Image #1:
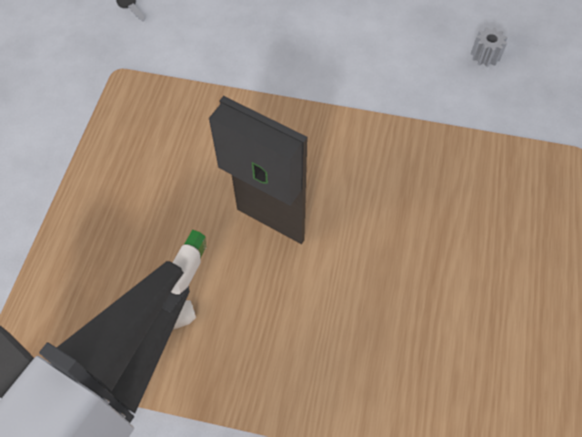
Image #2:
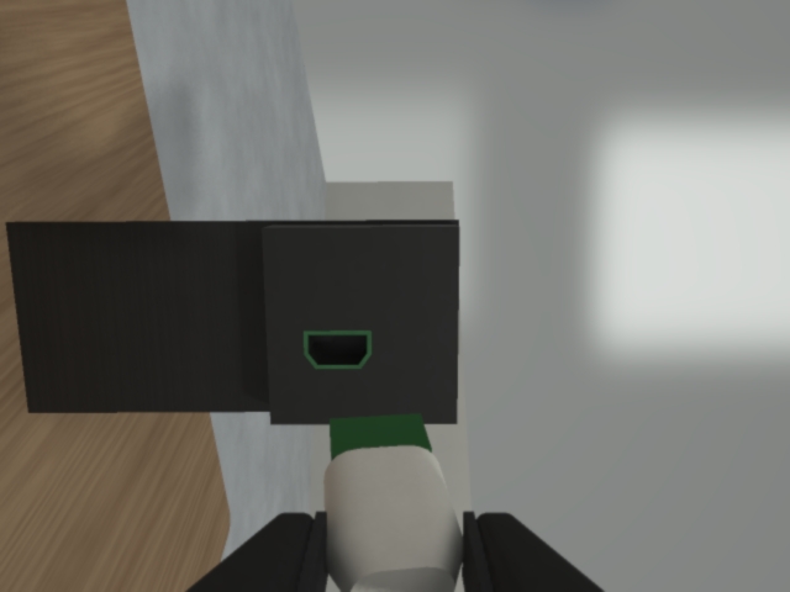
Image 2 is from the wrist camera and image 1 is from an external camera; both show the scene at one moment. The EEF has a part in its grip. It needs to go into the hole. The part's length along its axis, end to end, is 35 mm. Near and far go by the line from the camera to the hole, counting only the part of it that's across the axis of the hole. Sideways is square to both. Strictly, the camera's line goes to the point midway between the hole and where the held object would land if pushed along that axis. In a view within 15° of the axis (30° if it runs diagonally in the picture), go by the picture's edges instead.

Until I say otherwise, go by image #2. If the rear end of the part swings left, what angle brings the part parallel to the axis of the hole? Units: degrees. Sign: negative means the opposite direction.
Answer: +10
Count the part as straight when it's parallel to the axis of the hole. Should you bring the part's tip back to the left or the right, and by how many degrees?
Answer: The right, 10°
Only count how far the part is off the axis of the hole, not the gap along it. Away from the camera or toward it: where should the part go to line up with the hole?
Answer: Away from it
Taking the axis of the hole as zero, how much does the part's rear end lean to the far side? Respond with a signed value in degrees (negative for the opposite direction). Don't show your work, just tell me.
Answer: +9
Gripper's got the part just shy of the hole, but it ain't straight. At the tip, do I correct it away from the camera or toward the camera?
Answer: Away
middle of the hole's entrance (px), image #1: (260, 174)
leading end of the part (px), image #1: (199, 239)
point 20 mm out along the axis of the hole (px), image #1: (242, 197)
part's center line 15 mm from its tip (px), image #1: (188, 259)
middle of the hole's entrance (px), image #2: (337, 349)
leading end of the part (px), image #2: (375, 435)
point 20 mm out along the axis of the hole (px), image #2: (330, 370)
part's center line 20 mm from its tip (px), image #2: (388, 511)
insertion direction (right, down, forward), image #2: [0.00, -0.17, 0.99]
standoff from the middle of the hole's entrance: 62.5 mm
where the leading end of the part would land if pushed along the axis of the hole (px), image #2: (382, 346)
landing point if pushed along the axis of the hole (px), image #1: (257, 162)
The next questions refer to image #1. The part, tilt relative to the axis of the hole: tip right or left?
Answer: left
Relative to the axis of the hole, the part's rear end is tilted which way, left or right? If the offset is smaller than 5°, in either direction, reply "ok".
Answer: right
